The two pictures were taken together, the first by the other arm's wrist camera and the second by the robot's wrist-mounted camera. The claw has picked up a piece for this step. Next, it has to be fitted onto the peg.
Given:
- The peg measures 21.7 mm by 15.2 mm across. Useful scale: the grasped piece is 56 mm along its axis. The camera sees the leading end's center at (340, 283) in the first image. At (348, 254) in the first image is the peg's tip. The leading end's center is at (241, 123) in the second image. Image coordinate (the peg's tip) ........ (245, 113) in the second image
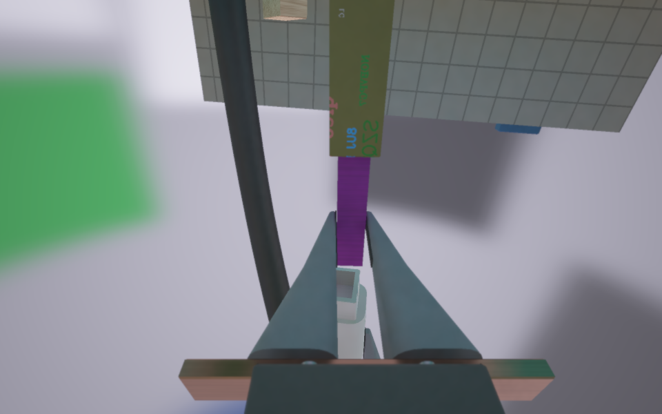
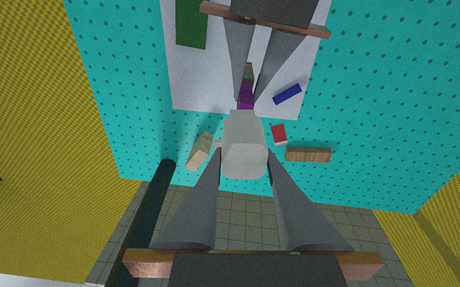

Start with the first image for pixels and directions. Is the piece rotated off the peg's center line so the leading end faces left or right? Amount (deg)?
Left, 1 degree
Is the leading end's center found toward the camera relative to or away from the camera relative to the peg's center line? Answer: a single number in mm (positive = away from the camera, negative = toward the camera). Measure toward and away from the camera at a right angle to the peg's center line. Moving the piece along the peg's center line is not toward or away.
-1.3
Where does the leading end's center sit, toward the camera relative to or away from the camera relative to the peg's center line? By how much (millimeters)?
Toward, 1.3 mm
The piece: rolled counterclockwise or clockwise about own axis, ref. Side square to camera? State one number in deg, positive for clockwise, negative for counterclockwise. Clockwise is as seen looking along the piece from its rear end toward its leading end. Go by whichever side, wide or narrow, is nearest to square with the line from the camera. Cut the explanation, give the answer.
-8
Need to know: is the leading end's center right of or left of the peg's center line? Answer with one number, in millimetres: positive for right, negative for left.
-4.6
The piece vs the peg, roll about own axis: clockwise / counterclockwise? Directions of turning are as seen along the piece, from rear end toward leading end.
Counterclockwise
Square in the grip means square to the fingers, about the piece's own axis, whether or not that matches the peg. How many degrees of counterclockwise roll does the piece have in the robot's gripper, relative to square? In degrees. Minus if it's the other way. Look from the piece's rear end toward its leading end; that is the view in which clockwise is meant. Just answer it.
0
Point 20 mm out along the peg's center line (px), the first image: (347, 278)
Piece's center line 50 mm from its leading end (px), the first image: (340, 334)
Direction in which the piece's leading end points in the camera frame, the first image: [-0.02, -0.87, -0.49]
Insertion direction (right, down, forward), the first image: [0.00, -0.87, -0.49]
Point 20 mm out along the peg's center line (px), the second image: (245, 123)
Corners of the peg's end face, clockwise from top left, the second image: (239, 103), (254, 105), (250, 123), (236, 121)
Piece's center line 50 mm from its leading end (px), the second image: (243, 157)
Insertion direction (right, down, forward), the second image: [0.03, -0.60, 0.80]
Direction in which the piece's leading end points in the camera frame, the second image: [0.01, -0.61, 0.80]
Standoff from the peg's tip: 22.7 mm
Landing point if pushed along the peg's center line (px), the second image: (241, 111)
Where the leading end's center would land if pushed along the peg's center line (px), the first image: (341, 255)
